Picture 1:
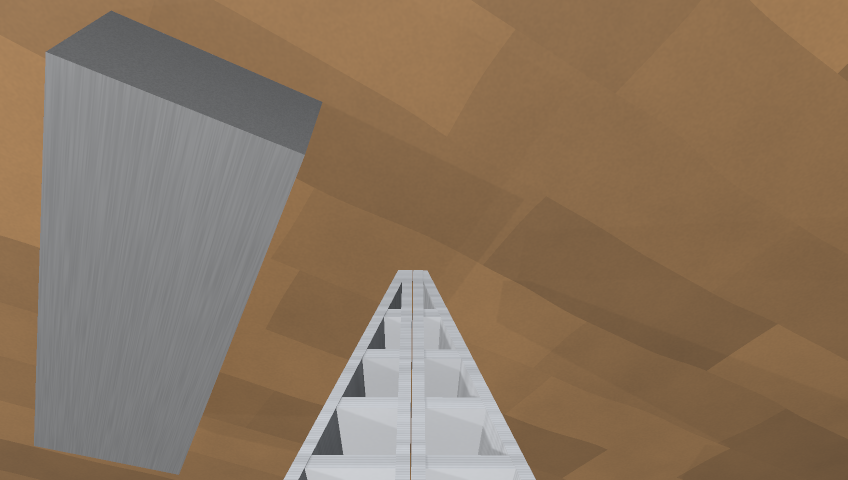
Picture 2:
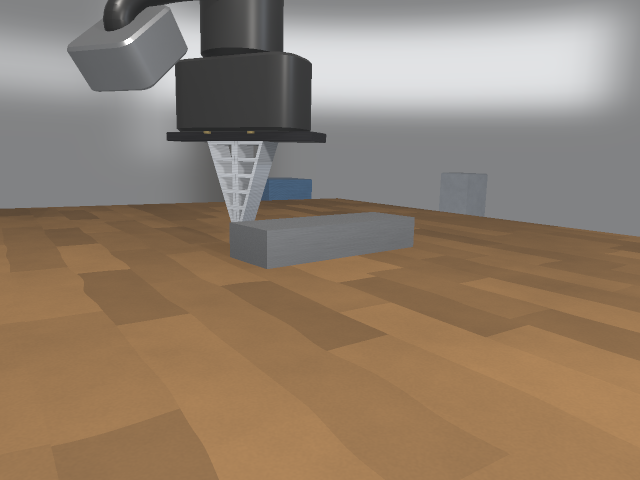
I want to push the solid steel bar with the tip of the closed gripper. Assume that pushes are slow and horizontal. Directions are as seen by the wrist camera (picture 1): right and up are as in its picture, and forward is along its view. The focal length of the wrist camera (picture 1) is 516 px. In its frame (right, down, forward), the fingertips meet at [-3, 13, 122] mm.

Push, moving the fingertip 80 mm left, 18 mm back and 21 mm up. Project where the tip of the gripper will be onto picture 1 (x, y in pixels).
[12, 199]

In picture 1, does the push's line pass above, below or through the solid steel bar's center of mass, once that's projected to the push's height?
Above it

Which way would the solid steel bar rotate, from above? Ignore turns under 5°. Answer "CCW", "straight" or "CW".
CCW

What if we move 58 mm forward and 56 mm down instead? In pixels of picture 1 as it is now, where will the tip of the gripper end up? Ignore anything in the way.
[416, 436]

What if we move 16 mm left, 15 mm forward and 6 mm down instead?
[351, 311]

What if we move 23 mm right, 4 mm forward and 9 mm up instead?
[507, 254]
